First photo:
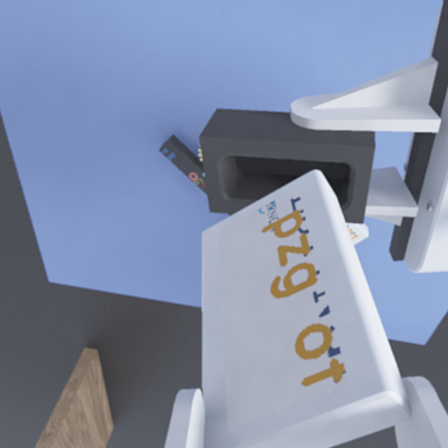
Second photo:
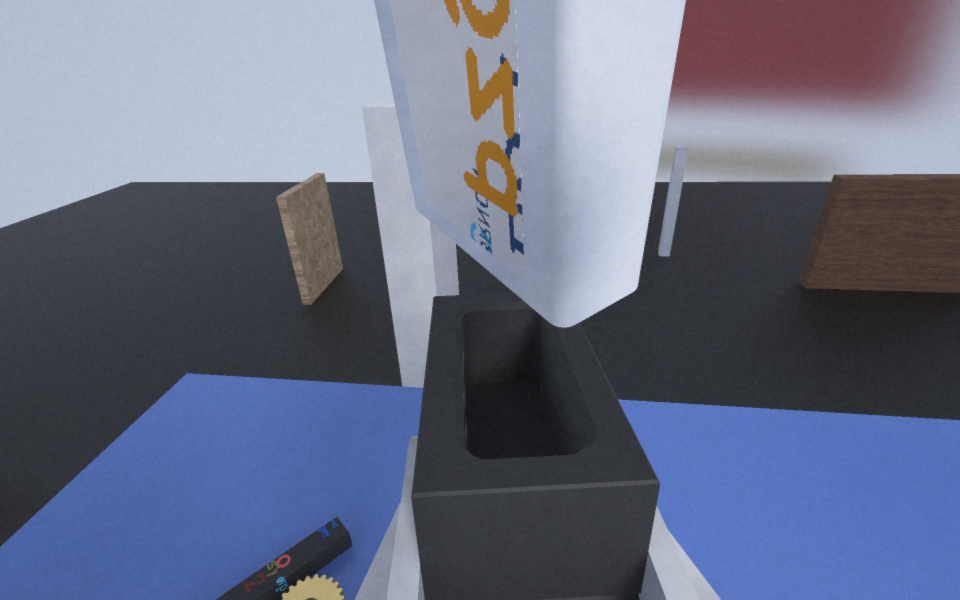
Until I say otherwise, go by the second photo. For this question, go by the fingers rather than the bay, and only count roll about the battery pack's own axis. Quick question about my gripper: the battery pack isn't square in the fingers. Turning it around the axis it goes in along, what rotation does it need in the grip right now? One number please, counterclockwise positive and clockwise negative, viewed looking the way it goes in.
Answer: -30°
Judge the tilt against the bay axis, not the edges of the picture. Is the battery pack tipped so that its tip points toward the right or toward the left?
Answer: Its tip points toward the right.
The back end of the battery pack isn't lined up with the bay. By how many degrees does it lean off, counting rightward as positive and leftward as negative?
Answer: -2°
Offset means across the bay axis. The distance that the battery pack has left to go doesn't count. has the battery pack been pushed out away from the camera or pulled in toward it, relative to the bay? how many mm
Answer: pushed out away from the camera, 2.9 mm
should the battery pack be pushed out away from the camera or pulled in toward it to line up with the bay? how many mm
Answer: pulled in toward the camera, 2.9 mm
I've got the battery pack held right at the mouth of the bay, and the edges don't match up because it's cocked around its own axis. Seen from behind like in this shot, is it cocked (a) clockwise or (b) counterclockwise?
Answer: b
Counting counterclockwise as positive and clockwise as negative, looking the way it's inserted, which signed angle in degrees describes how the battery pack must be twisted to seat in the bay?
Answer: -30°
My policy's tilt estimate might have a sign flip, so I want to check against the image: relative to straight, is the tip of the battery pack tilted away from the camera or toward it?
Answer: The tip is tilted away from the camera.
